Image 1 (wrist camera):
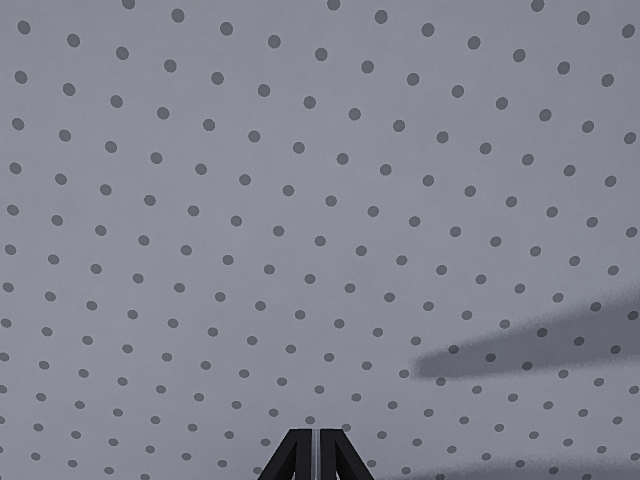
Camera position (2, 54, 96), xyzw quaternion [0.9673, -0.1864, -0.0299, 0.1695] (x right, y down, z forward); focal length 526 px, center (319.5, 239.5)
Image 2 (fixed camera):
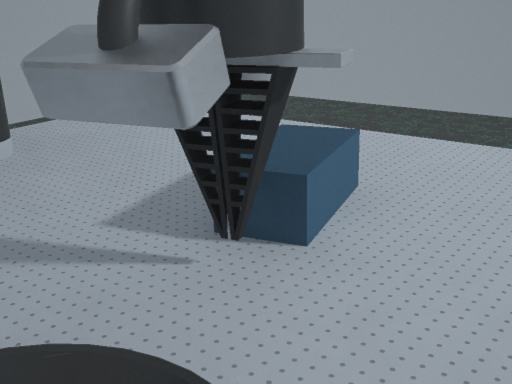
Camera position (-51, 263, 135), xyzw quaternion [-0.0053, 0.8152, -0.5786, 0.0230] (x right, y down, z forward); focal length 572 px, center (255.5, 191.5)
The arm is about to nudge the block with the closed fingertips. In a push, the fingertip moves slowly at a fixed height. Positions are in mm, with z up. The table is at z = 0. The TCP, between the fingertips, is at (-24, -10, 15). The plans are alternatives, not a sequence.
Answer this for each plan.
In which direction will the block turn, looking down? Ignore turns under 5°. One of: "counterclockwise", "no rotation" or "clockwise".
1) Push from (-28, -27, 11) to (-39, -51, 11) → no rotation
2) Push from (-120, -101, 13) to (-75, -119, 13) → counterclockwise
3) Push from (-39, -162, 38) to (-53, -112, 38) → clockwise
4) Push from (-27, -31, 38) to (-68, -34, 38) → counterclockwise
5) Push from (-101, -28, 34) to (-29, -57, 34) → clockwise
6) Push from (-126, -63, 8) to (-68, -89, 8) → no rotation
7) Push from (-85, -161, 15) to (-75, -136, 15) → no rotation
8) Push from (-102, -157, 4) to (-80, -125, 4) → no rotation
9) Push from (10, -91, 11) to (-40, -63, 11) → counterclockwise
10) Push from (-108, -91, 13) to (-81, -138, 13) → counterclockwise
